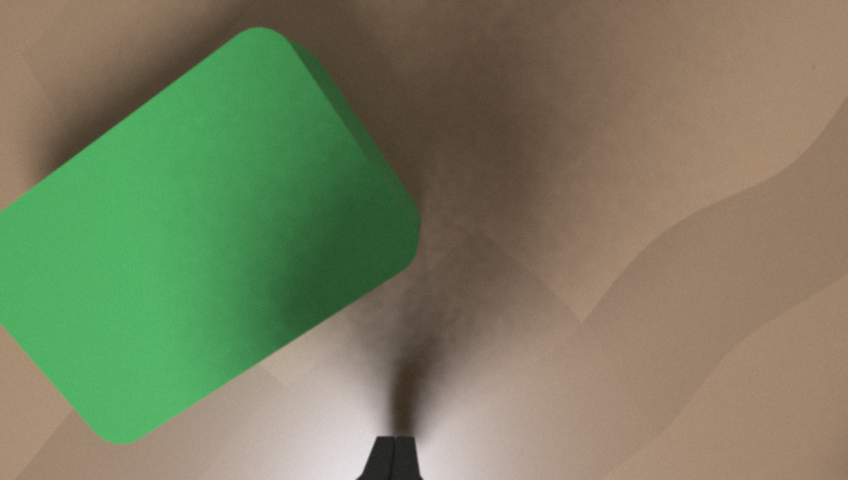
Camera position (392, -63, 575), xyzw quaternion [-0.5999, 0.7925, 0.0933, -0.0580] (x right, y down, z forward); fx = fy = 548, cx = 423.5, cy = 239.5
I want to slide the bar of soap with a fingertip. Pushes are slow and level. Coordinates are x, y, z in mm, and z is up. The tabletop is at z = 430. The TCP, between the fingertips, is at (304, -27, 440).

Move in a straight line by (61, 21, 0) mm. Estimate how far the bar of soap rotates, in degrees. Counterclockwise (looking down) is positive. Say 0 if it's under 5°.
0
